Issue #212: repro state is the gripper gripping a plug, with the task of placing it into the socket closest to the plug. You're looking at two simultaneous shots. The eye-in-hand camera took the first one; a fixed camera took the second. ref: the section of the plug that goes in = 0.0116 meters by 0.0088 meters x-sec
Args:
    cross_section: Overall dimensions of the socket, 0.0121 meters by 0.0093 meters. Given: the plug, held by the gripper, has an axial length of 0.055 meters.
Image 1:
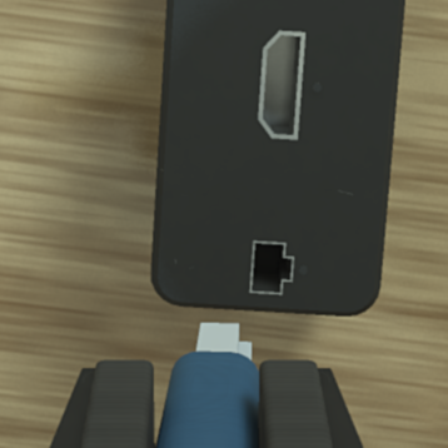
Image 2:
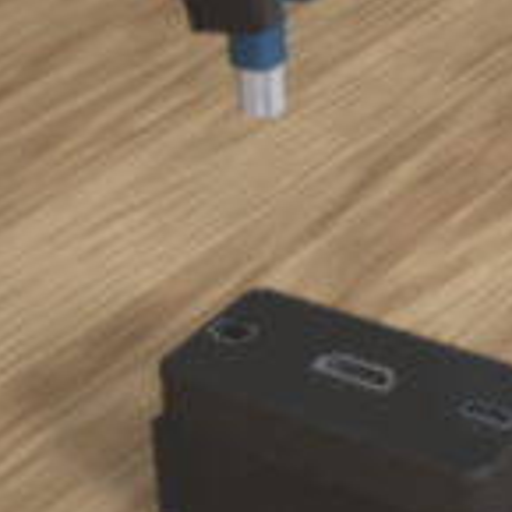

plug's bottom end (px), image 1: (220, 354)
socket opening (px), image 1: (267, 267)
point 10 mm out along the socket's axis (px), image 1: (270, 280)
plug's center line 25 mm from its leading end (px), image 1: (211, 425)
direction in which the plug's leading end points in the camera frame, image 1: [0.06, -0.16, 0.98]
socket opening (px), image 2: (232, 330)
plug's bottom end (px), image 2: (261, 111)
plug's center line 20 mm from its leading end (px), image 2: (257, 45)
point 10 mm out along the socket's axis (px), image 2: (230, 302)
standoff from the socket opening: 0.0702 m
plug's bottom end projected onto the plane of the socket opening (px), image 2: (271, 316)
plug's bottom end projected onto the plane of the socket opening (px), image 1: (216, 241)
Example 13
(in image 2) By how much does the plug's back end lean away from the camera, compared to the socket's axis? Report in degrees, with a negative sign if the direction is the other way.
4.3
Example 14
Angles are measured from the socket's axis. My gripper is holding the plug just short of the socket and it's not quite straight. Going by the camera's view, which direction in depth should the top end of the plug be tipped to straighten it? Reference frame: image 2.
Toward the camera
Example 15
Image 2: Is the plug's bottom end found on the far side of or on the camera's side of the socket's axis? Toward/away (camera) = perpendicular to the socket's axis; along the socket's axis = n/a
far side
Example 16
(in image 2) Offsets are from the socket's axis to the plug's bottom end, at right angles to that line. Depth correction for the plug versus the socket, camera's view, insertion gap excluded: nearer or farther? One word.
nearer
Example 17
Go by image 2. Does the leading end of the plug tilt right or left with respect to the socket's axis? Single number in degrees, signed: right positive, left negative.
0.1
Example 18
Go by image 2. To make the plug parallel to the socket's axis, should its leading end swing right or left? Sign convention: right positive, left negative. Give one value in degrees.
-0.1
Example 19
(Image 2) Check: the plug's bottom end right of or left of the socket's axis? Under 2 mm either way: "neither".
right
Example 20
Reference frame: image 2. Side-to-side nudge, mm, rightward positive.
-12.2 mm
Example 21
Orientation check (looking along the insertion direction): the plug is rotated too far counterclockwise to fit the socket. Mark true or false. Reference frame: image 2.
True
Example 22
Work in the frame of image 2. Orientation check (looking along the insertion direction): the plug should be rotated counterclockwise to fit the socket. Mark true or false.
False
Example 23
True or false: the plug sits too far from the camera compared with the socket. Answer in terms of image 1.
False
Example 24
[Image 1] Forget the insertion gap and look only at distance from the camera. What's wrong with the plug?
Too close to the camera.
